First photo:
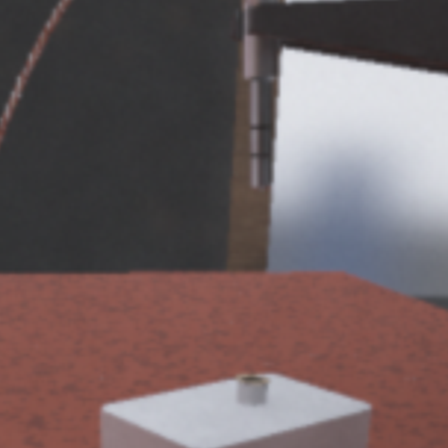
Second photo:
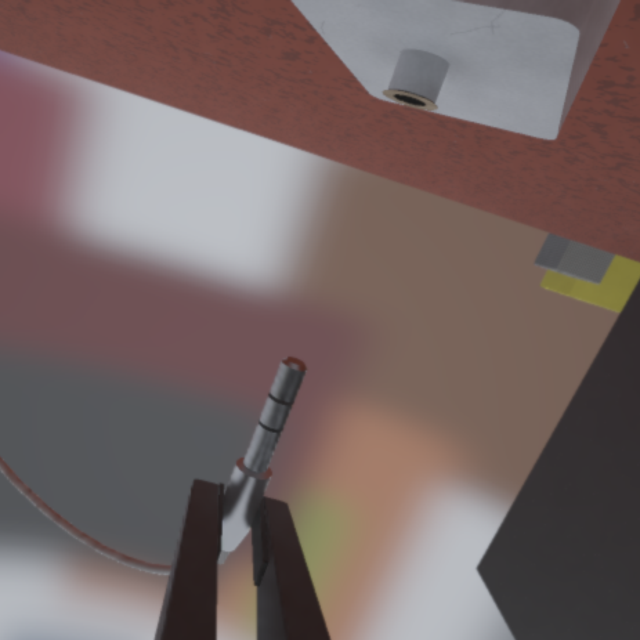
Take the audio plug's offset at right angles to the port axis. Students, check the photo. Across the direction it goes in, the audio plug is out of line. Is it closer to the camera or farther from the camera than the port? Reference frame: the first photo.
Farther

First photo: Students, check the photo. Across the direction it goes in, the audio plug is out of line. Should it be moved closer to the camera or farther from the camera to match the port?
Closer

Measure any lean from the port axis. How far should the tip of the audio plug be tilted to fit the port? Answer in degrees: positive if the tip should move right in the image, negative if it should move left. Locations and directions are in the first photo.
-4°

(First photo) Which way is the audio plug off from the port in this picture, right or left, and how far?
Left, 1.1 mm
